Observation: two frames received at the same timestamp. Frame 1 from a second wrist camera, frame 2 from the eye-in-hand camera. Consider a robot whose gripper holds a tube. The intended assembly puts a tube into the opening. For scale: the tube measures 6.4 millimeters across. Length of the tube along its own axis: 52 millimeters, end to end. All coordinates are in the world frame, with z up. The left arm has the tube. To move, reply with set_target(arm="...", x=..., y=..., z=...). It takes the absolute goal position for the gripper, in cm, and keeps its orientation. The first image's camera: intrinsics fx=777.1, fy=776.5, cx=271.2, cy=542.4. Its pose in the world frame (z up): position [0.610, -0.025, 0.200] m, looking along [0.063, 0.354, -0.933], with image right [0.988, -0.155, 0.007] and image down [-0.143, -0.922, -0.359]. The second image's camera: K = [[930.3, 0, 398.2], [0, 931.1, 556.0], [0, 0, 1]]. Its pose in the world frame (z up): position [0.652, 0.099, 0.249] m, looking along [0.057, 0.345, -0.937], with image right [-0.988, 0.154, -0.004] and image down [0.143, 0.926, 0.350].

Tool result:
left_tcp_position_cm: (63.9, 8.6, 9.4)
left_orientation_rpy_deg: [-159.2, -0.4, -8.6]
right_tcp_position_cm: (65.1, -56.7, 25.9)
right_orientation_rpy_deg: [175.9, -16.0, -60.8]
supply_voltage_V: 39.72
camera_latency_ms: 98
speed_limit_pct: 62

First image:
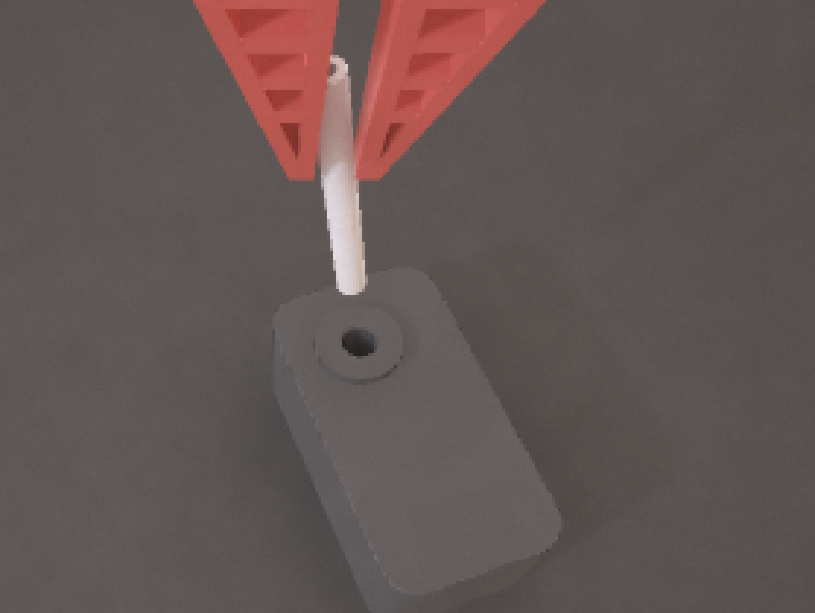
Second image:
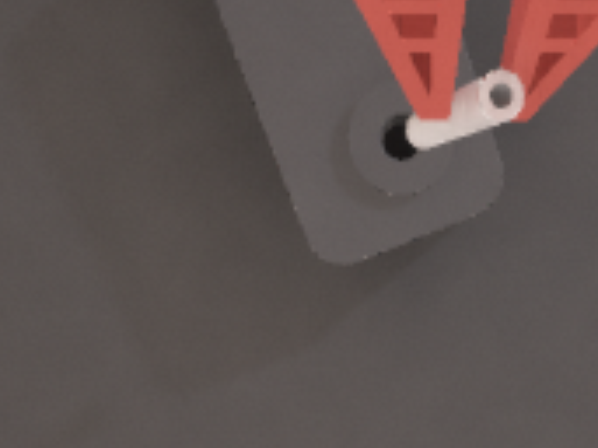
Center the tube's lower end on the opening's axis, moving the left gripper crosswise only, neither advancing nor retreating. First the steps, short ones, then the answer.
Now at (63.9, 8.6, 9.4)
Move by (0.4, -0.1, 0.0)
x: 63.9 + 0.4 = 64.3
y: 8.6 - 0.1 = 8.5
z: 9.4 + 0.0 = 9.4
Answer: set_target(arm="left", x=64.3, y=8.5, z=9.4)
